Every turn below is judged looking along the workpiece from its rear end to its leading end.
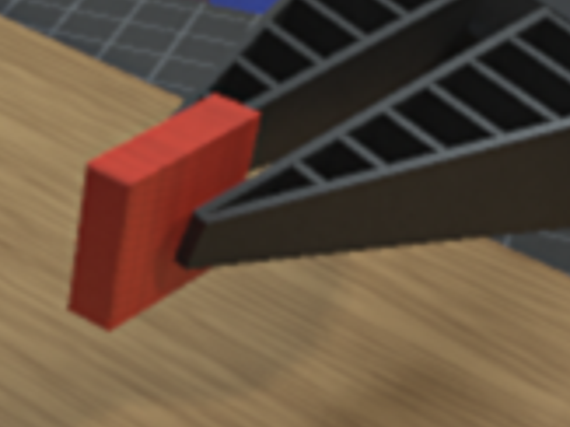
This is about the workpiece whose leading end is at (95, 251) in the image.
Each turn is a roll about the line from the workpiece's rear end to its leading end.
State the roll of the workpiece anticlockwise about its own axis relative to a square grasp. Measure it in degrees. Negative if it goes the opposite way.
-12.5
